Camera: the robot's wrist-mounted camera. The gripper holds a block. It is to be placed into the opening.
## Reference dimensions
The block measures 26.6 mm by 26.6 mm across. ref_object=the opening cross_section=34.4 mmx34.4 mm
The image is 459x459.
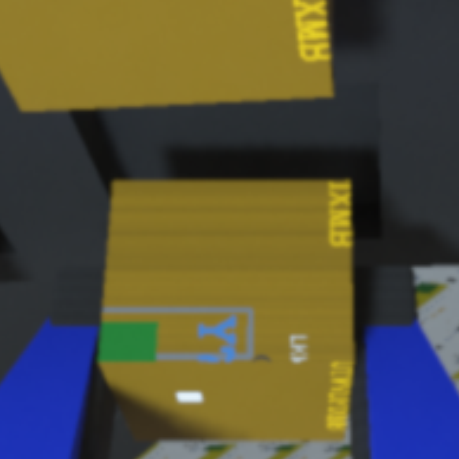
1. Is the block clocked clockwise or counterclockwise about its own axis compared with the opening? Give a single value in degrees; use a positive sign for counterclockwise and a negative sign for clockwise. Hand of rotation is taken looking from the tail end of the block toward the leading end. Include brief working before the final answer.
Across its leading end, its midline runs from (130, 238) to (345, 238)
Matched to the opening, that would run from (132, 242) to (345, 234)
So it's rolled about 5° clockwise
Answer: -5

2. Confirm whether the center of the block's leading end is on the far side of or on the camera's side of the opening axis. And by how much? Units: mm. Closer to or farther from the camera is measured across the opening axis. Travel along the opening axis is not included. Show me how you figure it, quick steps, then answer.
Leading end at (238, 238), opening at (239, 175)
Gap along the axis ≈ 6.4 mm
Pushed straight in, it lands at (239, 194)
Its miss has a component of 18.0 px away from the camera
Scale that way ≈ 4.26 px/mm
Offset = 18.0 / 4.26 = 4.2 mm
Answer: 4.2 mm to the far side

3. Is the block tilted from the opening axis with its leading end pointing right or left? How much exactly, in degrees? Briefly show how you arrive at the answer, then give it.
Leading end at (238, 238)
20 mm back along its center line: (233, 389)
If it were straight, that would be at (233, 389)
The difference has a component of 0.0 px left
At about 8.6 px/mm, that's 0.0 / 8.6 = 0.0 mm
Its tail end leans asin(0.0 / 20) = 0° that way
Answer: 0 degrees

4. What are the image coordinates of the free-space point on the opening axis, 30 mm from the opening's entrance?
(233, 406)
